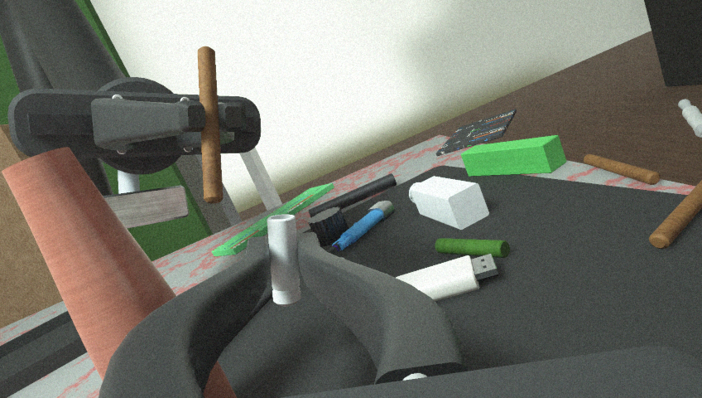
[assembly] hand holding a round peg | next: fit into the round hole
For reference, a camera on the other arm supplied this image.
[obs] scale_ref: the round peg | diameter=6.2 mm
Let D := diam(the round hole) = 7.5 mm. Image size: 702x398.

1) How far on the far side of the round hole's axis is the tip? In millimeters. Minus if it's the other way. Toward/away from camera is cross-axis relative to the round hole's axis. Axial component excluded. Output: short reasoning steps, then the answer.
Tip at (213, 202), round hole at (281, 217)
Gap along the axis ≈ 9.0 mm
Pushed straight in, it lands at (216, 228)
Its miss has a component of 4.9 px toward the camera
Scale that way ≈ 0.6 px/mm
Offset = 4.9 / 0.6 = 8.2 mm
Answer: -8.2
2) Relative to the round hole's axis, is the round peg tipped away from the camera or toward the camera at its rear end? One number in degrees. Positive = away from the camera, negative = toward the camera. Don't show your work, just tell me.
+23
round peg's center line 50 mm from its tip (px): (207, 67)
